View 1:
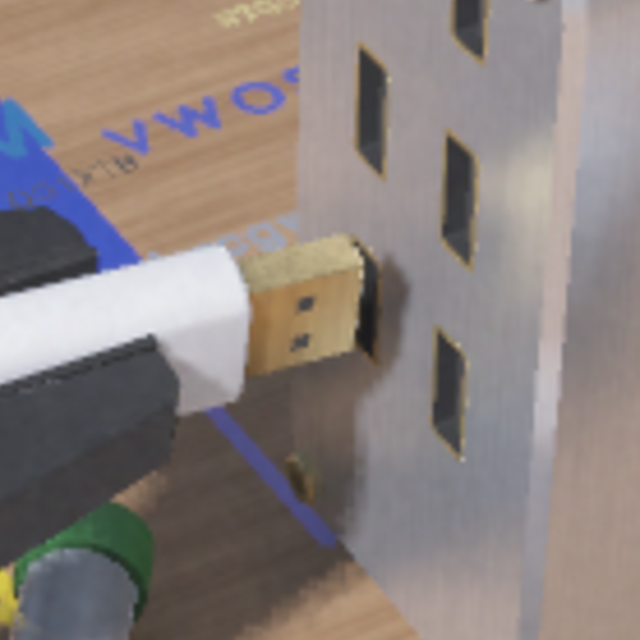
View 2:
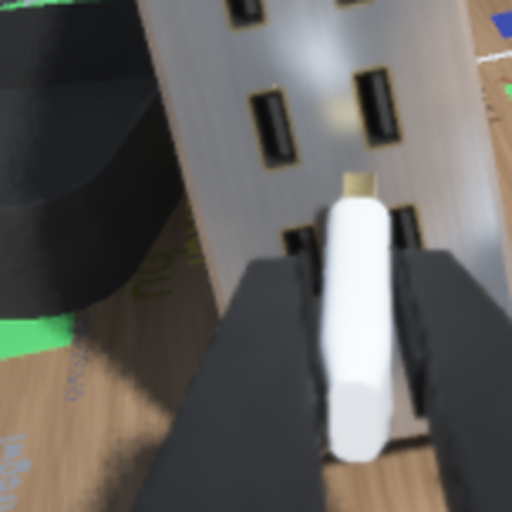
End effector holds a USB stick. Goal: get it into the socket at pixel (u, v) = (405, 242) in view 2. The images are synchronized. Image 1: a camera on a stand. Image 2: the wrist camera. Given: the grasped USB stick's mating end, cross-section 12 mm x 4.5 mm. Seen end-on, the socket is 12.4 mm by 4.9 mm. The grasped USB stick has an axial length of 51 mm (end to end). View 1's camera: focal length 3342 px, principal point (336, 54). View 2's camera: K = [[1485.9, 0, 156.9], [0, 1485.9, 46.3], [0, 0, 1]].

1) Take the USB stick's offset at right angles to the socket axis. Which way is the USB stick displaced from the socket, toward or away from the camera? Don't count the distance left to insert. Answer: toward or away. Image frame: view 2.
toward
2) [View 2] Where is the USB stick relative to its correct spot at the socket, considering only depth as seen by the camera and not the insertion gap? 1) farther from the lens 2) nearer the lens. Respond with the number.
2
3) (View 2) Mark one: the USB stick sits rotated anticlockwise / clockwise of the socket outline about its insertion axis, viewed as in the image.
clockwise
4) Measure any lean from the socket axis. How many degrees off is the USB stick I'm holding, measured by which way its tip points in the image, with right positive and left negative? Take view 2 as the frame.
6.3°
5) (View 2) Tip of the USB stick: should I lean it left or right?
Left.
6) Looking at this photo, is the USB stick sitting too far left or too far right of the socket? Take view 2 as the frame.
It's sitting too far left.
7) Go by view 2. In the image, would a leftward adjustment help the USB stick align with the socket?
No
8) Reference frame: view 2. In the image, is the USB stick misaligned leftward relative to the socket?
Yes
